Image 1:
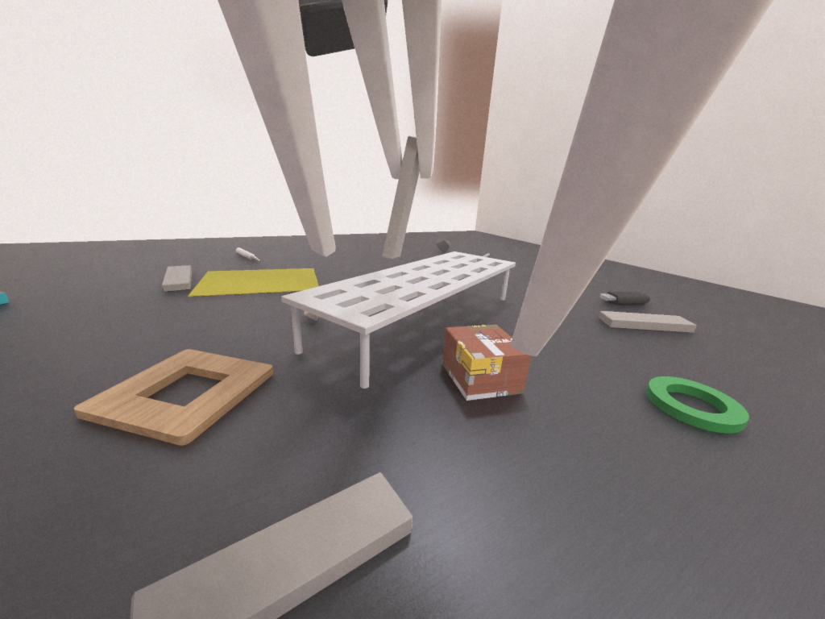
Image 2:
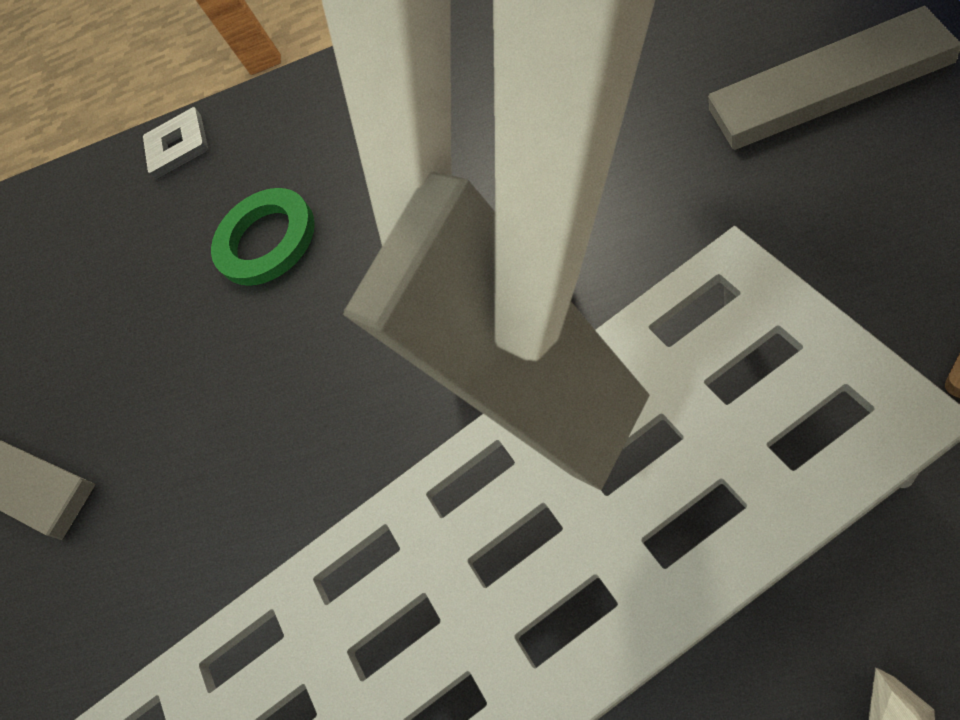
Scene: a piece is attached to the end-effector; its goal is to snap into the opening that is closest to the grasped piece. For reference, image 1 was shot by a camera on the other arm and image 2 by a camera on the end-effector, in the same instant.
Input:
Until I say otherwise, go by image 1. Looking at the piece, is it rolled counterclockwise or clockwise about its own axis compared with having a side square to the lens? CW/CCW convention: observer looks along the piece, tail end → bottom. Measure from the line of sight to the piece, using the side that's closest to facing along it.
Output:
clockwise
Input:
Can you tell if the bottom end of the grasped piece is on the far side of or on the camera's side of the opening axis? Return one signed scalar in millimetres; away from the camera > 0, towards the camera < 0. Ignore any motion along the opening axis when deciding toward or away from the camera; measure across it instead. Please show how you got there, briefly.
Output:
Image 1: bottom at (391, 257), opening at (388, 289)
Image 2: bottom at (611, 436), opening at (634, 454)
Let g be the gap along the axis, d the offset away from image 1's camera, and s the offset to the right in image 1
s ≈ 0.9 mm
In image 1 it looks 22.0 mm out along the axis: 0.95 g + 0.3 d = 22.0
In image 2 it looks 4.8 mm out along the axis: 0.36 g - 0.79 d + 0.49 s = 4.8
Solving: g = 21.8 mm, d = 4.4 mm
Answer: +4.4
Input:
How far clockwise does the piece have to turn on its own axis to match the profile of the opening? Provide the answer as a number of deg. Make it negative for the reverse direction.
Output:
+24
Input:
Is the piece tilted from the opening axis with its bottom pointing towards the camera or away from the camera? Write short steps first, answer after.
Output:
If it were straight, the piece would be seen about 78° from end-on
It's seen about 82° from end-on
Its tail end leans 82 - 78 = 4° away from the camera, so its bottom points towards the camera
Answer: towards
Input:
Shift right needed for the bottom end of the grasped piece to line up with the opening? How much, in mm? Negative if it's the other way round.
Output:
-0.9
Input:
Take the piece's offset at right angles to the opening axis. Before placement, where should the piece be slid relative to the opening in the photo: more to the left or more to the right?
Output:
It should be slid more to the left.
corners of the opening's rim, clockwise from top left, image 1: (373, 291), (394, 284), (403, 287), (382, 294)
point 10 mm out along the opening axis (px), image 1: (389, 275)
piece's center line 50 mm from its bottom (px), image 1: (408, 180)
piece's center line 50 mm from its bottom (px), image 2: (493, 328)
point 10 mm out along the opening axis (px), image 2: (628, 438)
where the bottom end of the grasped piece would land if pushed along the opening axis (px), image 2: (626, 470)
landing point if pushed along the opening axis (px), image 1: (390, 287)
